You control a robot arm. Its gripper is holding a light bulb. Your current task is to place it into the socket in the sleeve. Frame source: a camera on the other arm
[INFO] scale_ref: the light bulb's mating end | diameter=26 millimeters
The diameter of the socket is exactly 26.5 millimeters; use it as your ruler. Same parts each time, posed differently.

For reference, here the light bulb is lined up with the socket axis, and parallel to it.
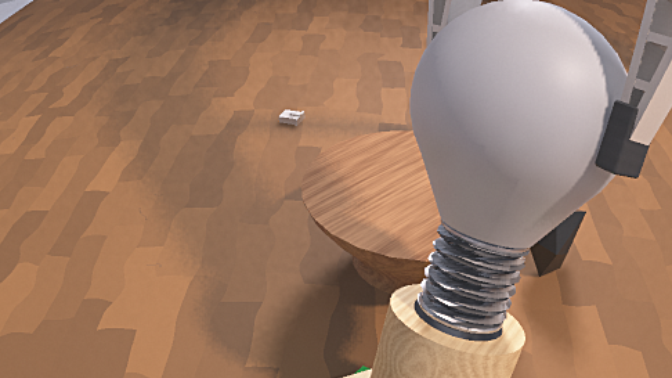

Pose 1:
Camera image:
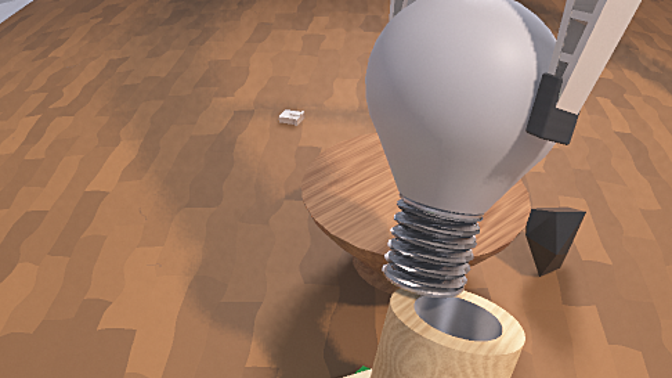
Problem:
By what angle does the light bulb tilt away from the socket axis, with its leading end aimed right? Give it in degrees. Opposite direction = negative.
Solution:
+2

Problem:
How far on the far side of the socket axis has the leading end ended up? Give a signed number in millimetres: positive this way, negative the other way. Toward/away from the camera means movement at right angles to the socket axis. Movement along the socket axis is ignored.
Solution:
+12.9

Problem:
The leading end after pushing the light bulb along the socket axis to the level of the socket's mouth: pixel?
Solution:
[421, 286]

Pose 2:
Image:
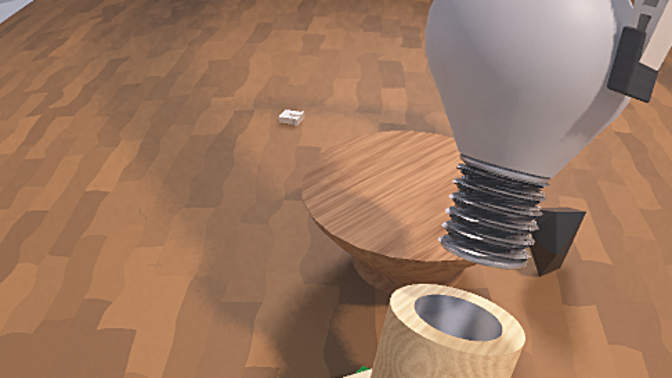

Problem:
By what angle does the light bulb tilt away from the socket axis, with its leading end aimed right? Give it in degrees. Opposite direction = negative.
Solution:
+3

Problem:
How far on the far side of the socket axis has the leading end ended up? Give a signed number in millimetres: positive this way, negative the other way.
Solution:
+3.6

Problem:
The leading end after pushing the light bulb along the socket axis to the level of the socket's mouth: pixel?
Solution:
[464, 312]
